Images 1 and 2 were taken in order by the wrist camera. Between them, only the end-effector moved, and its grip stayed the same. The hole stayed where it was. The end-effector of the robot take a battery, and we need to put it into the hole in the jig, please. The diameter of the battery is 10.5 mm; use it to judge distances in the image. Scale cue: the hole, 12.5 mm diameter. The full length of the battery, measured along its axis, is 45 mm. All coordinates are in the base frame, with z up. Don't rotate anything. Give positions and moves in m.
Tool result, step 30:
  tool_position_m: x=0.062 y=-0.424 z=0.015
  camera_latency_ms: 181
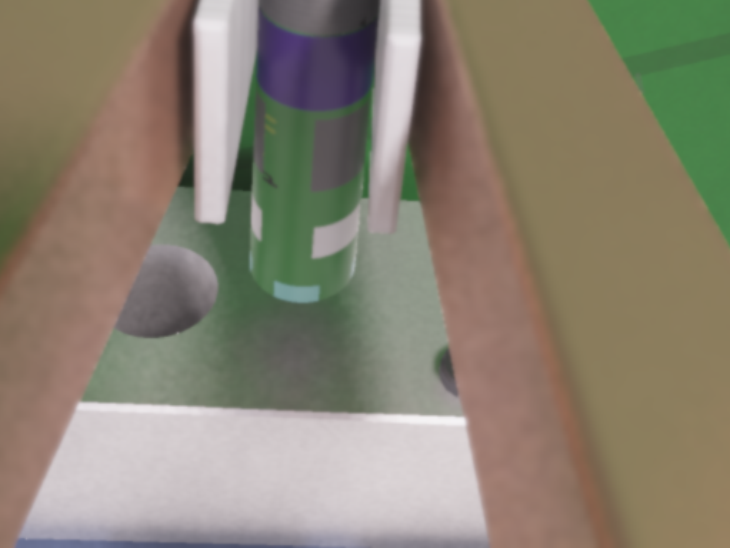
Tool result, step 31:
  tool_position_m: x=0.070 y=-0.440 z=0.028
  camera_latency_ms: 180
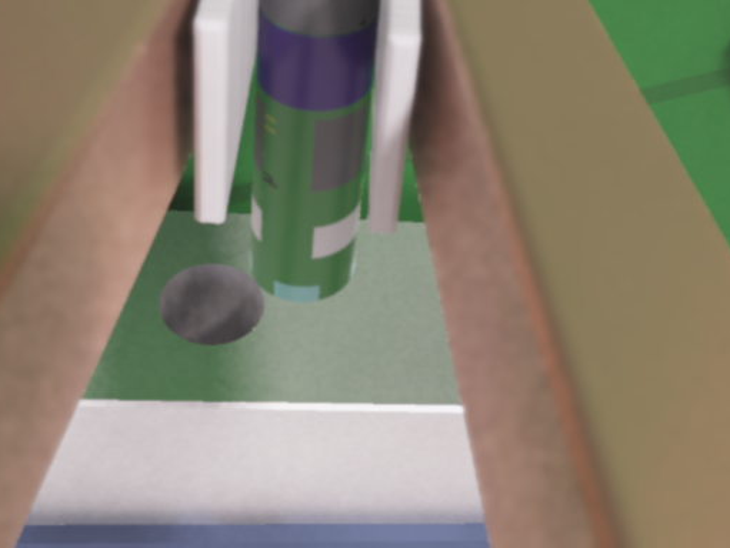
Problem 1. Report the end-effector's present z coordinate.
0.028 m
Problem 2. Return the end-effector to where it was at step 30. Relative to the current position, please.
x=-0.008 y=0.016 z=-0.013
